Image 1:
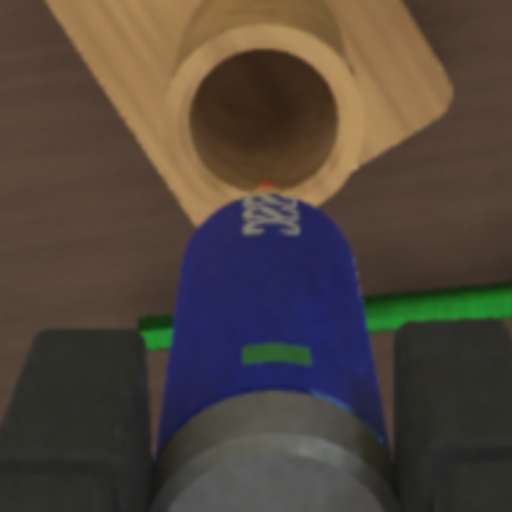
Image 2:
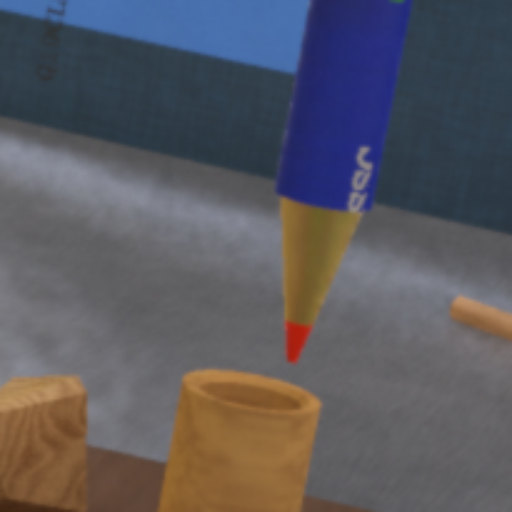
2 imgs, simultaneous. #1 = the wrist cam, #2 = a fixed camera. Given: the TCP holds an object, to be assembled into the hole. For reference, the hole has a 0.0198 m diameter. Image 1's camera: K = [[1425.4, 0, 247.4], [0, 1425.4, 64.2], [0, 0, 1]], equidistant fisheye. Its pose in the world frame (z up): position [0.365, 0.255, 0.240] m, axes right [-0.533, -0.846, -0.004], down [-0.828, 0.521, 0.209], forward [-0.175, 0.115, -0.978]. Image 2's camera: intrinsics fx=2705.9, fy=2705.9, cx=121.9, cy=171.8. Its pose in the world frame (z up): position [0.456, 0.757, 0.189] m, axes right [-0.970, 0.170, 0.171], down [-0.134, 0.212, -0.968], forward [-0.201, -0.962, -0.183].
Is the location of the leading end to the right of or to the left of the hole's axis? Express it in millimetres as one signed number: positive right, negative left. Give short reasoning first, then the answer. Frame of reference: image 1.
Leading end at [265, 189], hole at [264, 124]
Gap along the axis ≈ 7.6 mm
Pushed straight in, it lands at [265, 172]
Its miss has a component of 0.1 px right
Scale that way ≈ 7.63 px/mm
Offset = 0.1 / 7.63 = 0.0 mm
So: 0.0
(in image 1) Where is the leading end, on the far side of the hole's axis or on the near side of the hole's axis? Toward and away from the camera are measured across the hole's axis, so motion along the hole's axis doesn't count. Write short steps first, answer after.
Image 1: leading end at [265, 189], hole at [264, 124]
Image 2: leading end at [291, 361], hole at [251, 391]
Let g be the gap along the axis, d the offset away from image 1's camera, and s the offset to the right in image 1
s ≈ 0.0 mm
In image 1 it looks 8.2 mm out along the axis: 0.25 g + 0.97 d = 8.2
In image 2 it looks 6.9 mm out along the axis: 0.97 g - 0.07 d + 0.24 s = 6.9
Solving: g = 7.6 mm, d = 6.5 mm
So: far side
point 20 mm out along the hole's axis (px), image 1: [265, 167]
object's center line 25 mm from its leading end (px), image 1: [267, 256]
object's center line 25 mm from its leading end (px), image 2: [316, 233]
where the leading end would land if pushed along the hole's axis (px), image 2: [284, 400]
